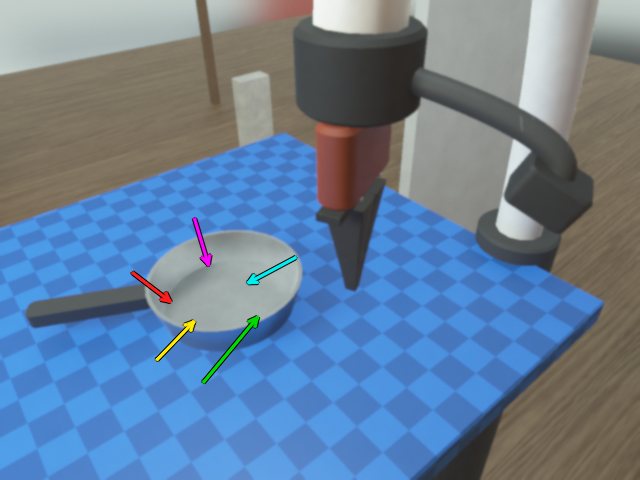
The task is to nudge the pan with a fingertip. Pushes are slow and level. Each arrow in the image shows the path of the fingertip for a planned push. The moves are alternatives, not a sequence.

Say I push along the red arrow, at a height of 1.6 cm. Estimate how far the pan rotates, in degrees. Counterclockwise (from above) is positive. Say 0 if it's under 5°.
15

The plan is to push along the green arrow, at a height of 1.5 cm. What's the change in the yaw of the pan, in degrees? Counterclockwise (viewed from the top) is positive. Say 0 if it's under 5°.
25
